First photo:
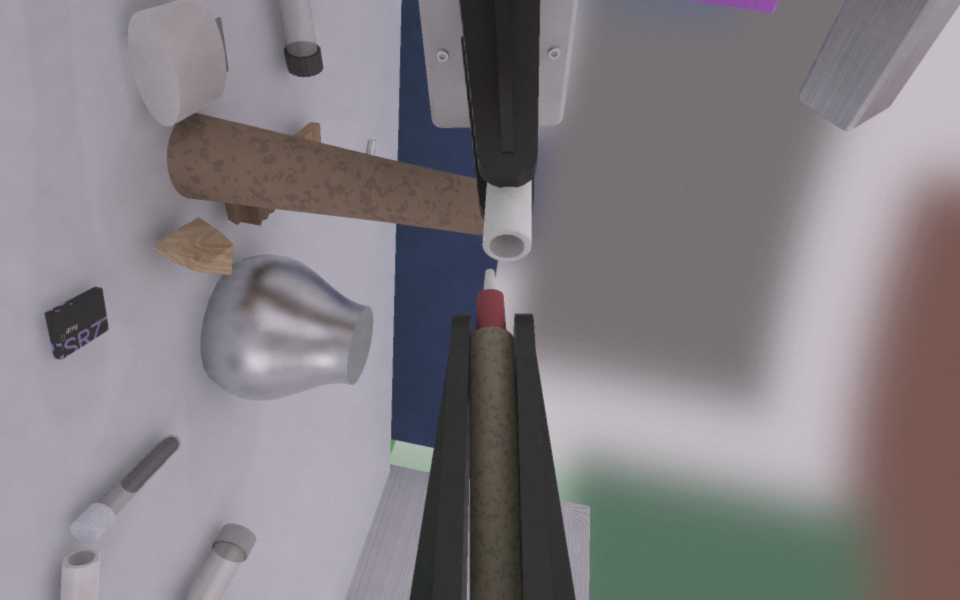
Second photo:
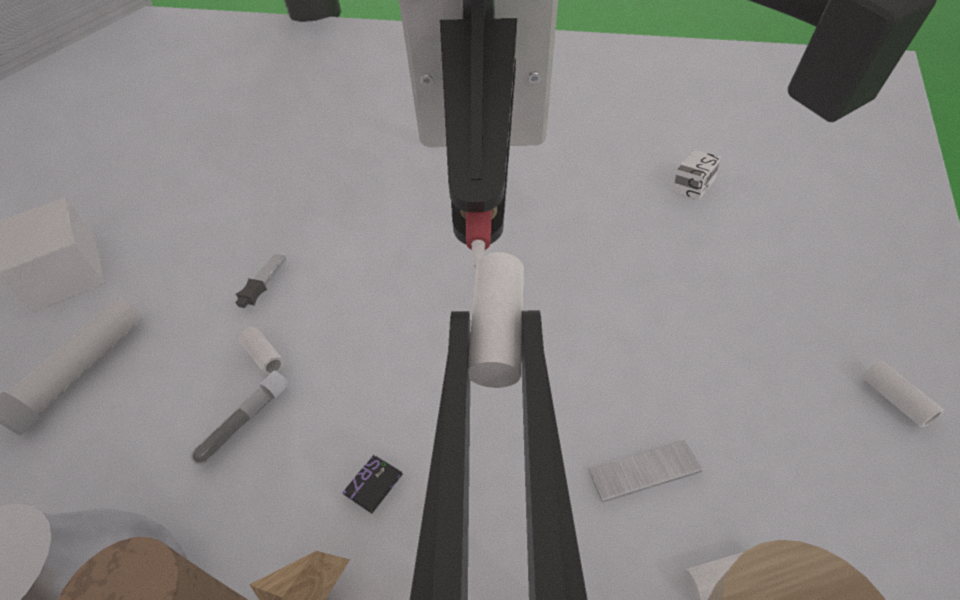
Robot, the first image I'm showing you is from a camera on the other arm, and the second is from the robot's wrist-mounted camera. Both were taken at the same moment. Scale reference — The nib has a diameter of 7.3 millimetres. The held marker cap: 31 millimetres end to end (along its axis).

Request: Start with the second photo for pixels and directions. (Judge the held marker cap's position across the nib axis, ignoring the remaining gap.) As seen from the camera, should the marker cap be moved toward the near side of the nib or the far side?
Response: far

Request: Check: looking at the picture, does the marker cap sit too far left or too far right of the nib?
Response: Too far right

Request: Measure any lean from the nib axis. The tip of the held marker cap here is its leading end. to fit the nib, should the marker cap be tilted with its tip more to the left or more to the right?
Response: left

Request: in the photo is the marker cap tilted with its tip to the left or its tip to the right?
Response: right

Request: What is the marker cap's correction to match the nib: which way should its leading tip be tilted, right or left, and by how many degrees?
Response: Left, 3 degrees

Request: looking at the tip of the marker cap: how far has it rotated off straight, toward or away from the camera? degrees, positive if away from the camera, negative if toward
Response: +4°
